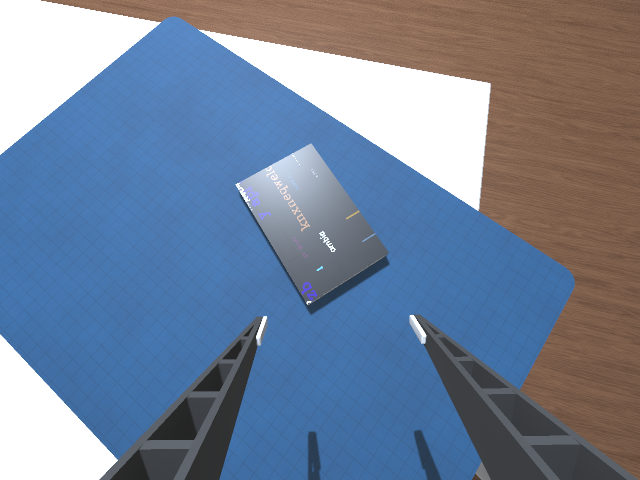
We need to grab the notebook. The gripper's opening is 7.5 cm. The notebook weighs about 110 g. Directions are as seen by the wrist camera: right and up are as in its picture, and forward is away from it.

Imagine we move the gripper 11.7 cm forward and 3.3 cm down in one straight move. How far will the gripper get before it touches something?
About 10.7 cm

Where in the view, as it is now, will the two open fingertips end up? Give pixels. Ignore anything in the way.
(290, 320) and (370, 319)

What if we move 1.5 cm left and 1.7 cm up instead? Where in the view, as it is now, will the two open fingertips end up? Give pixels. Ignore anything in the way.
(238, 287) and (380, 285)

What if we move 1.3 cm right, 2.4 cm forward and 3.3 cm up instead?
(296, 255) and (418, 253)
